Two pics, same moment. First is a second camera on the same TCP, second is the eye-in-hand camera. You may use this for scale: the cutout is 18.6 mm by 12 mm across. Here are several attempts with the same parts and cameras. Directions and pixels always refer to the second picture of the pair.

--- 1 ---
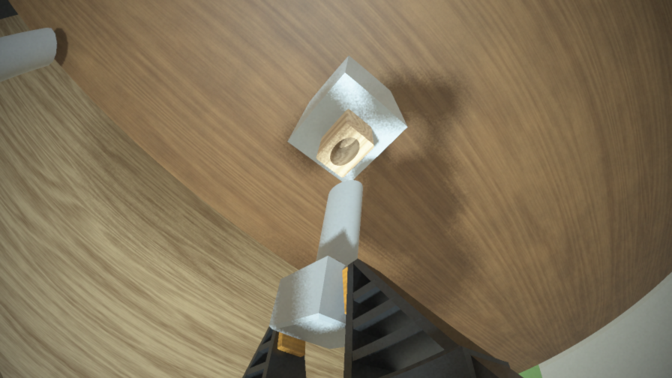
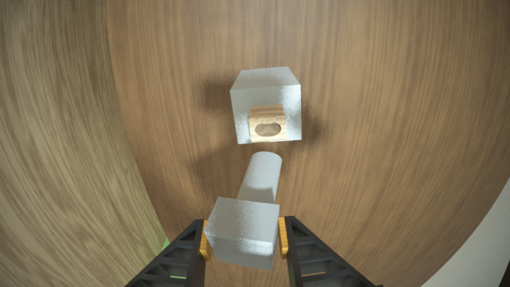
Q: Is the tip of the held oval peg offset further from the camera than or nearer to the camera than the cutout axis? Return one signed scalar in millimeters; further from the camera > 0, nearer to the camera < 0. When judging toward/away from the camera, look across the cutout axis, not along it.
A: 3.2
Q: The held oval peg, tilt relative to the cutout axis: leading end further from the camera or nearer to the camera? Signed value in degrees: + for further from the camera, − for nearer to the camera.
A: -5
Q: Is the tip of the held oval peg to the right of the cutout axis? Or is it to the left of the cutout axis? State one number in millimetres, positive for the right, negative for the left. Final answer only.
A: -1.2
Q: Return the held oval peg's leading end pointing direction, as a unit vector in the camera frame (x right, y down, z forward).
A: [0.21, -0.56, 0.80]

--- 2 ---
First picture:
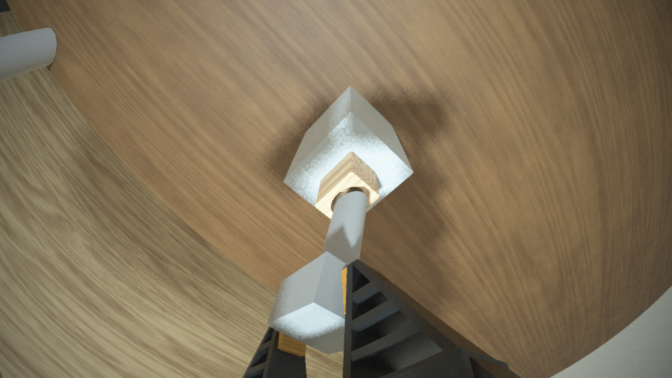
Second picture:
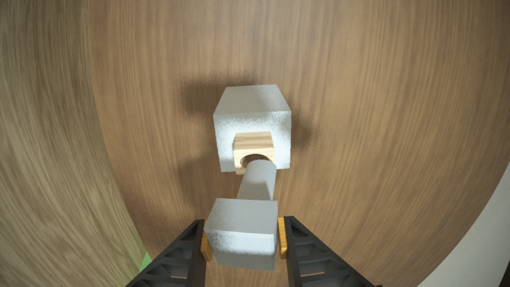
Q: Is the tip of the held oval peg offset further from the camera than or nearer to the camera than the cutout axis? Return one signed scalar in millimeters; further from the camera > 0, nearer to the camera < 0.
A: -1.6
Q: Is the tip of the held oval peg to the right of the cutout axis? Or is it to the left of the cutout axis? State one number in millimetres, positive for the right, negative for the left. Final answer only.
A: 4.2
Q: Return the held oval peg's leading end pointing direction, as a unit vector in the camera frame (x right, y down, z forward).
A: [0.15, -0.46, 0.88]

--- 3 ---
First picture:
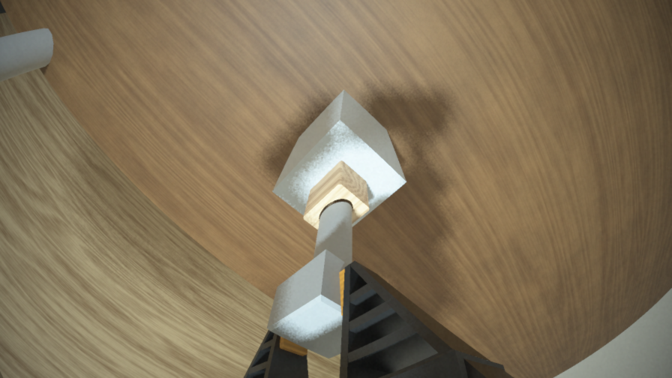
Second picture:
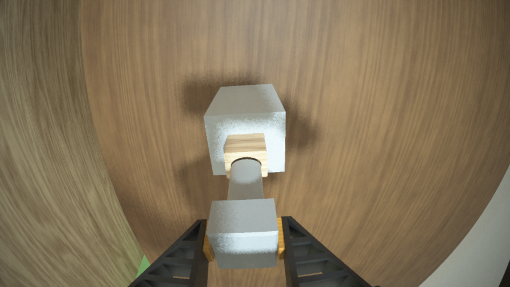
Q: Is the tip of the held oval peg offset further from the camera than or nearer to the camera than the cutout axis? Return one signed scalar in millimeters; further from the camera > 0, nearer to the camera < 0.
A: 0.0
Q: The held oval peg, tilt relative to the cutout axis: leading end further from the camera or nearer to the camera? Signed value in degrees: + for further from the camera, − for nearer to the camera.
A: 0
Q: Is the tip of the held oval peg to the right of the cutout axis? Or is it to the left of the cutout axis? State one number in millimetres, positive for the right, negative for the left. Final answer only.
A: 0.0
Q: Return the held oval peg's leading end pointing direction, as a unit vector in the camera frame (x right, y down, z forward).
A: [-0.02, -0.46, 0.89]
